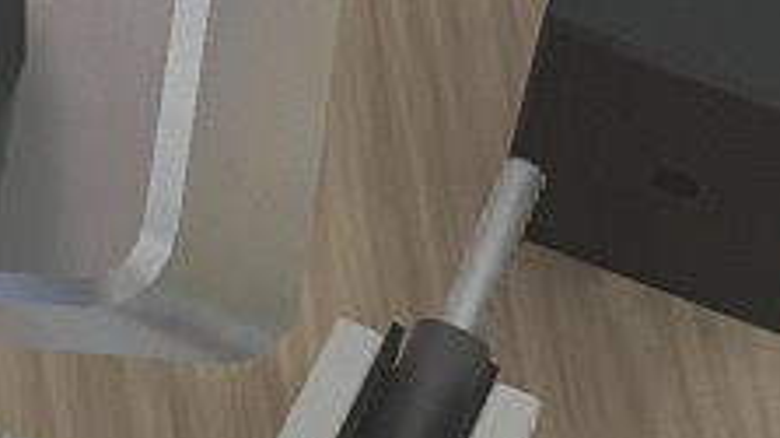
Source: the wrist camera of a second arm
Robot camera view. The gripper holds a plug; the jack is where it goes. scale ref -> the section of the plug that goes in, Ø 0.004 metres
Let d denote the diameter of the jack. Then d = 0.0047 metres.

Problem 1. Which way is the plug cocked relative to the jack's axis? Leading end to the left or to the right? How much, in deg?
Right, 1°
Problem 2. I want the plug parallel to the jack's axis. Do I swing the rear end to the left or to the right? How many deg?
Right, 1°
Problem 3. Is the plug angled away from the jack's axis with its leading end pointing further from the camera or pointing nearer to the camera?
Nearer
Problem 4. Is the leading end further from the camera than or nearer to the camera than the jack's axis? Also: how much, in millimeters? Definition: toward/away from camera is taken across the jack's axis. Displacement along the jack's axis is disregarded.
Nearer, 1.6 mm
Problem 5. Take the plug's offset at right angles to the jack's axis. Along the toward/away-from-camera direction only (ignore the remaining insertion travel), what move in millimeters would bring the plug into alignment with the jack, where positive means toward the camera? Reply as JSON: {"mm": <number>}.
{"mm": -1.6}
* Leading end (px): (526, 166)
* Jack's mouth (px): (674, 183)
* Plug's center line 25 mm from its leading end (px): (422, 411)
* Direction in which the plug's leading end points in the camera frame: [0.41, -0.81, 0.42]
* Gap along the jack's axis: 4.5 mm
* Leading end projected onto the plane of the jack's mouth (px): (543, 124)
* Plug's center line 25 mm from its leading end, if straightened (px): (431, 410)
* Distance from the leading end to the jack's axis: 12.7 mm
